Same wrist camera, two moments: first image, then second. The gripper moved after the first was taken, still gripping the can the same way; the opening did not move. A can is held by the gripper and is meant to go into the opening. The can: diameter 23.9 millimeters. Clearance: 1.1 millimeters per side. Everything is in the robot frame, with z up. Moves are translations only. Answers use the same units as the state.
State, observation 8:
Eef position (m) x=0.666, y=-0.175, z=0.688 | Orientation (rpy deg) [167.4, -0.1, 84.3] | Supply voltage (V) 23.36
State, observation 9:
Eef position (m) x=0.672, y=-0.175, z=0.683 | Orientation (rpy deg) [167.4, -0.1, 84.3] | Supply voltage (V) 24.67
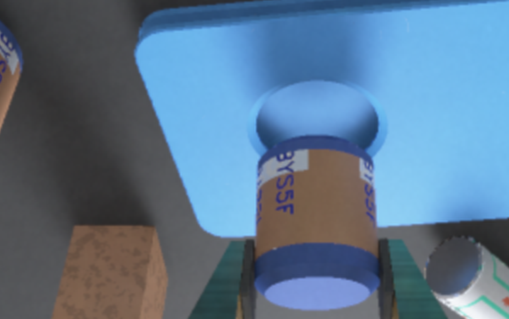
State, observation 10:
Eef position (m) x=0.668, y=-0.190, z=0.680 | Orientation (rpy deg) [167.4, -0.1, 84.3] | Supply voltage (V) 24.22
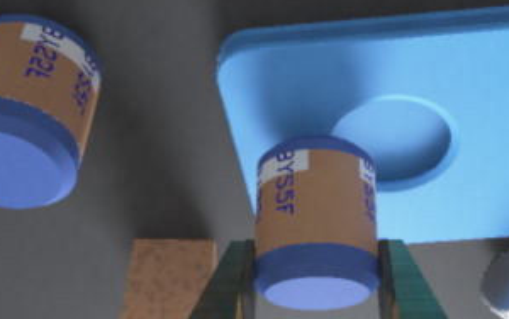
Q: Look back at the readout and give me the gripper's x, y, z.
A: x=0.668, y=-0.190, z=0.680
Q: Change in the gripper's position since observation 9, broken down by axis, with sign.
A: x=-0.004, y=-0.015, z=-0.003
